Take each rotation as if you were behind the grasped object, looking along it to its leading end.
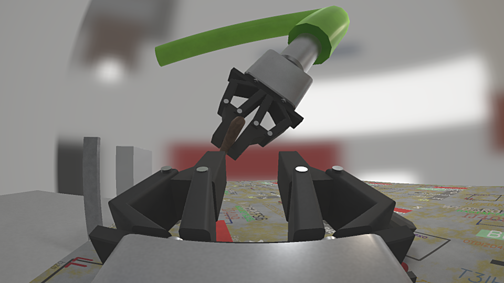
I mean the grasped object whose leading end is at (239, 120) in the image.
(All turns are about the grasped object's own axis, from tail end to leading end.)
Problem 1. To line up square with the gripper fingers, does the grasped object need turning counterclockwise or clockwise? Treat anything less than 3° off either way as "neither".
clockwise
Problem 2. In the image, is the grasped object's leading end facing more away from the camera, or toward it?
toward
